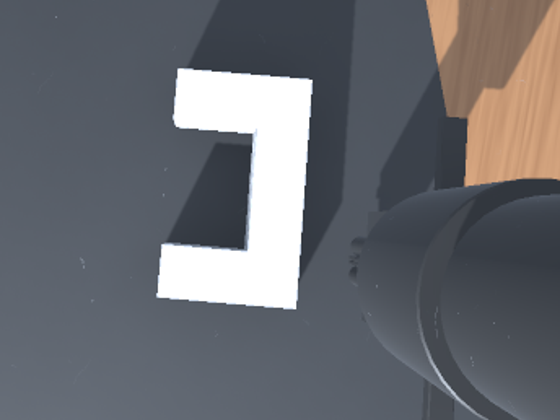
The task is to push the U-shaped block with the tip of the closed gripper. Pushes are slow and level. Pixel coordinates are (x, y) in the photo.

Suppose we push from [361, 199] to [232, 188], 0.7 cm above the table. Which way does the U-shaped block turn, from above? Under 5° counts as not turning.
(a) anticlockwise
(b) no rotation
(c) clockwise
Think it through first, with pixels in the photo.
In the photo, it goes mostly left.
The center of mass is at [247, 189].
The push's line passes through the center of mass.
Pushing left, through the center of mass, slides it with almost no turn.
Answer: b
